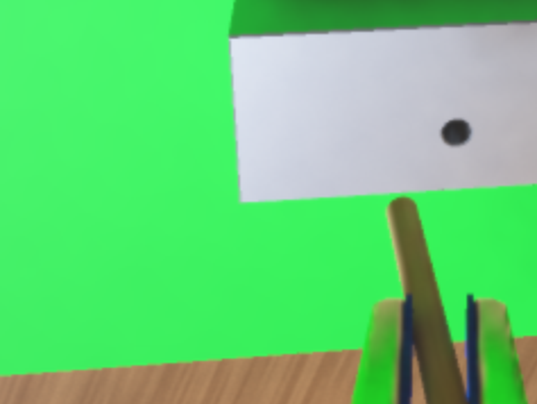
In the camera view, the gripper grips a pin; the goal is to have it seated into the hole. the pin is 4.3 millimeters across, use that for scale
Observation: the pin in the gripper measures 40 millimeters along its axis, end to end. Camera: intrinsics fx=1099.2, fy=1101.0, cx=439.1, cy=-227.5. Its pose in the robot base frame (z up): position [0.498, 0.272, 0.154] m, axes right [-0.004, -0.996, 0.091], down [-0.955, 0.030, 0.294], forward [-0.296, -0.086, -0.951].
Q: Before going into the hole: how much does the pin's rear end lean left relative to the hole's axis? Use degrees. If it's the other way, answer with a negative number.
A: -5
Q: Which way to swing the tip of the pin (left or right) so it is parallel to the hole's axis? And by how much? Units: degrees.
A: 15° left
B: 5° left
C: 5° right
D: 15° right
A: C
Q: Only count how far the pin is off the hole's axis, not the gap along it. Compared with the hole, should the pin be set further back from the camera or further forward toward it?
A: Further back
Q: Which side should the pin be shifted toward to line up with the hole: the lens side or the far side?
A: the far side
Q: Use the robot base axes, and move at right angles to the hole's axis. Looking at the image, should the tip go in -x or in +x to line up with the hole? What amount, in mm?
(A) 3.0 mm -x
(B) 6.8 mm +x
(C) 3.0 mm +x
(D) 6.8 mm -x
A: D
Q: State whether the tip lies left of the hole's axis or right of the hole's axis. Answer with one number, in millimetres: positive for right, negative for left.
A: -9.5
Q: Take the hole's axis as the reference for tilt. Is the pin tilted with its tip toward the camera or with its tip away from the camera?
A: It's tilted 6° with its tip away from the camera.
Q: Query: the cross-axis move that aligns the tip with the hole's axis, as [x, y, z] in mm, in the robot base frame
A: [-6.8, -10.3, 0.0]
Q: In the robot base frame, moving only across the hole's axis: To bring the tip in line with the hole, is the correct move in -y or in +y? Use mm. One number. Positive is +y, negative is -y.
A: -10.3
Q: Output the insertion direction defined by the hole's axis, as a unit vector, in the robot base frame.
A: [0.00, 0.00, -1.00]
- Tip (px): (401,210)
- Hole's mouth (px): (456,132)
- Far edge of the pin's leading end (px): (404,224)
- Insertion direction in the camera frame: [-0.09, -0.29, 0.95]
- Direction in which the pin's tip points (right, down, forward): [-0.17, -0.18, 0.97]
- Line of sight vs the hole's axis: 36°
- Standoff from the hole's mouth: 26.2 mm
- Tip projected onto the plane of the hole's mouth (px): (392,99)
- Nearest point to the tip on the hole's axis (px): (476,247)
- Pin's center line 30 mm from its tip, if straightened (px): (417,395)
